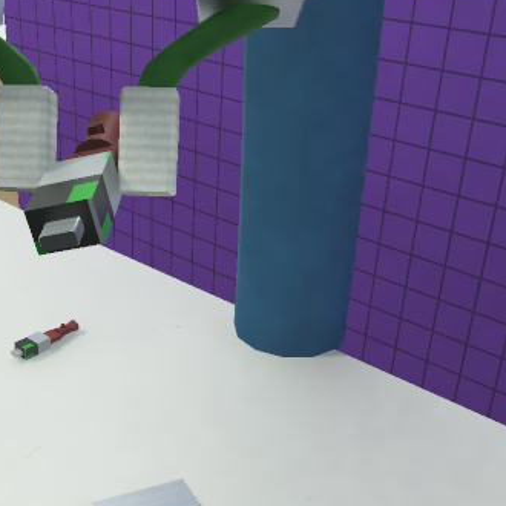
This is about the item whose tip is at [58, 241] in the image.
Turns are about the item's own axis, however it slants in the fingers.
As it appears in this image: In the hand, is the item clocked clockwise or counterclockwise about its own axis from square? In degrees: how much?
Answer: Counterclockwise, 14.0 degrees

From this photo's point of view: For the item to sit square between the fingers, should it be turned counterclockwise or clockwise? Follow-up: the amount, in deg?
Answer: Clockwise, 14.0 degrees

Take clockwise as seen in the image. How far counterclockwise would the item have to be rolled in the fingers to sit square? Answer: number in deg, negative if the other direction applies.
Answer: -14.0
